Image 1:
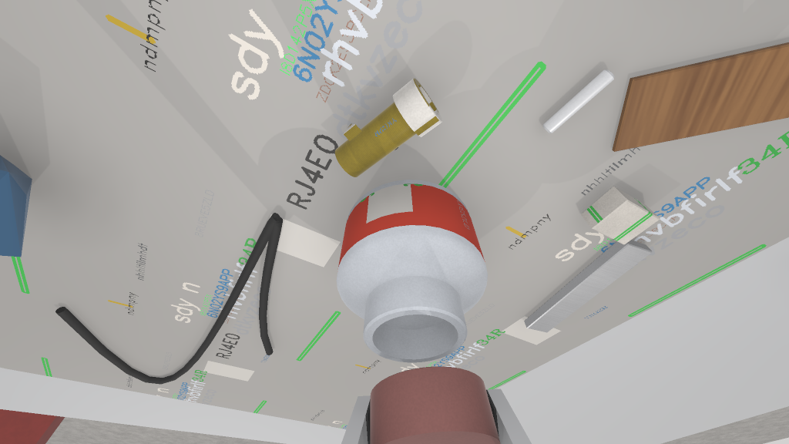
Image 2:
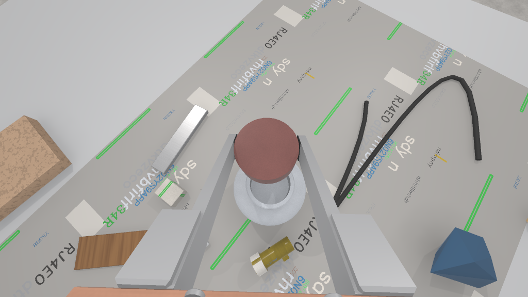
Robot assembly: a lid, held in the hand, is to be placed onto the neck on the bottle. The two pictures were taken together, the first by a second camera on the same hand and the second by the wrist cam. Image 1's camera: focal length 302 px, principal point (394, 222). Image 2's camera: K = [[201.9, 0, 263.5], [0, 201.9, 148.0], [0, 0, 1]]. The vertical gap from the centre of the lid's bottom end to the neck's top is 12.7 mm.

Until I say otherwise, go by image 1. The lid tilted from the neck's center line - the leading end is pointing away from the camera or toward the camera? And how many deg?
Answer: 0 deg
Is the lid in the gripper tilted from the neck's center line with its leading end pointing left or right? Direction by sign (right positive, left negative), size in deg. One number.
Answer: -3
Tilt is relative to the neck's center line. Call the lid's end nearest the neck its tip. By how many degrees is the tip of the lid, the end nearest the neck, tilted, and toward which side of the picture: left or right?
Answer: 3° to the left
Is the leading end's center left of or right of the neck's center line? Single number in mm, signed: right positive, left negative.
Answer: 3
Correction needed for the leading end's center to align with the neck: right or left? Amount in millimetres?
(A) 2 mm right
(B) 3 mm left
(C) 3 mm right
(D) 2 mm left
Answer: B
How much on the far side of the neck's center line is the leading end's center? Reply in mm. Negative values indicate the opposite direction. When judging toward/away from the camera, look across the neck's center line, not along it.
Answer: 22
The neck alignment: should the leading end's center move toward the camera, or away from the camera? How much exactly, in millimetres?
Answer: Toward, 22 mm
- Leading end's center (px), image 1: (427, 392)
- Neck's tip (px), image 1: (415, 339)
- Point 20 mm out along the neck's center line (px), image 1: (418, 390)
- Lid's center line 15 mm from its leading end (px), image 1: (432, 433)
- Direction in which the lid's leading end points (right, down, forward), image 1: [-0.05, -0.63, 0.77]
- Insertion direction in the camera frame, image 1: [-0.01, -0.64, 0.77]
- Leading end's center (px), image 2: (267, 155)
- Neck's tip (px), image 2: (270, 183)
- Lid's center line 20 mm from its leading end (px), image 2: (266, 147)
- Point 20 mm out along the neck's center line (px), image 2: (270, 180)
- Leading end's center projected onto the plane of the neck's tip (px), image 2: (267, 158)
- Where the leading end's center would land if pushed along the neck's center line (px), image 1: (424, 363)
